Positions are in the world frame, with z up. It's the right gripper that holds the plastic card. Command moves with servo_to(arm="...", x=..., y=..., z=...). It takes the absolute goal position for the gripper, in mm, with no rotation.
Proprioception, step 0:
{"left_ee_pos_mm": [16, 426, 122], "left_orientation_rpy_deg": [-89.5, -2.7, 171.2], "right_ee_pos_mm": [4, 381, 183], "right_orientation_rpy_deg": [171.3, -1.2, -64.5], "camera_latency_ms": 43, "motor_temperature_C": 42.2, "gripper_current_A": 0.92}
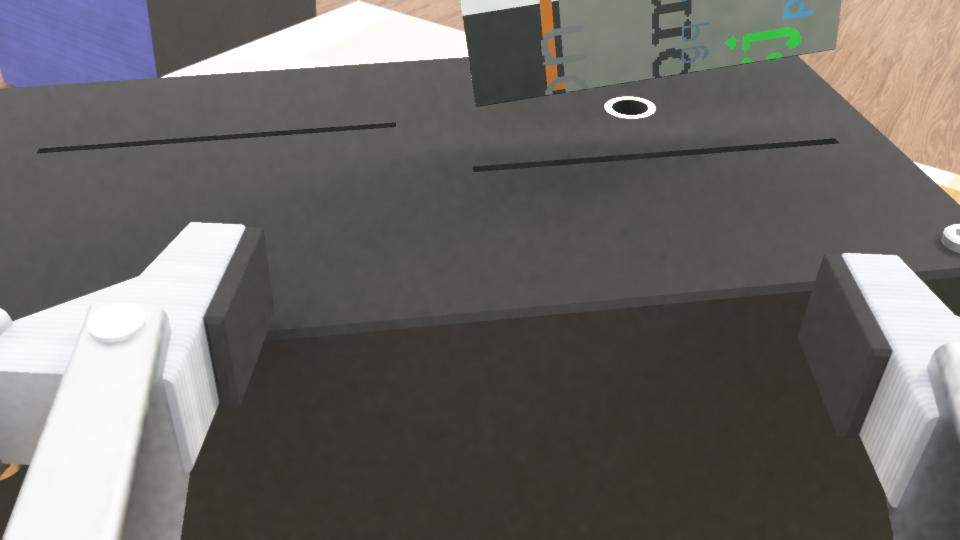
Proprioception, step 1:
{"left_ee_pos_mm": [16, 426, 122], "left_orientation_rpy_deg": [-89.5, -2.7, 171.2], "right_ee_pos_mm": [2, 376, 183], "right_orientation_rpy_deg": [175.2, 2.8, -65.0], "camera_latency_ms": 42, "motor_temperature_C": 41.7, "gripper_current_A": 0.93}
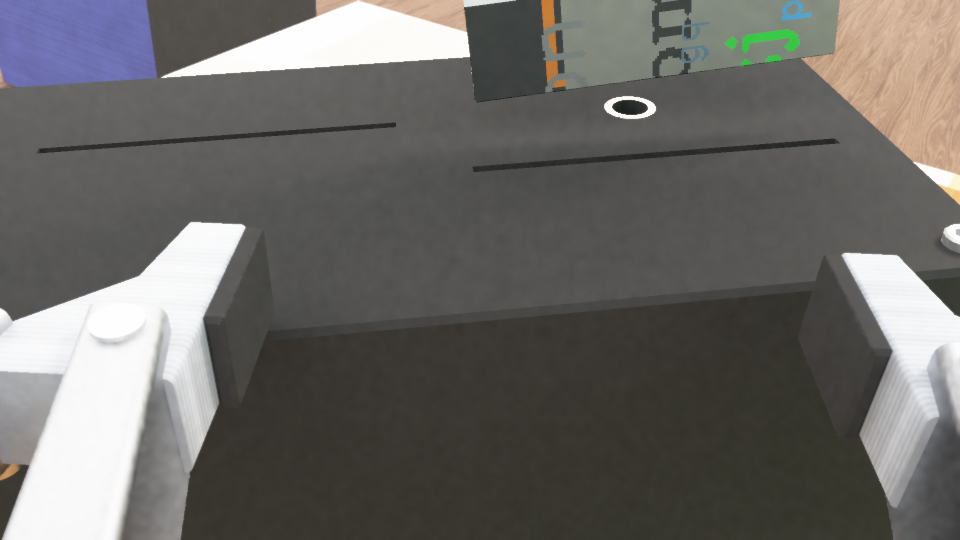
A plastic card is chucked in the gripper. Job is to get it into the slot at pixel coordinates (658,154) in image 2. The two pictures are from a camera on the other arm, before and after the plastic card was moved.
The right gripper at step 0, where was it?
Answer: [4, 381, 183]
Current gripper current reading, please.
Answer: 0.93 A
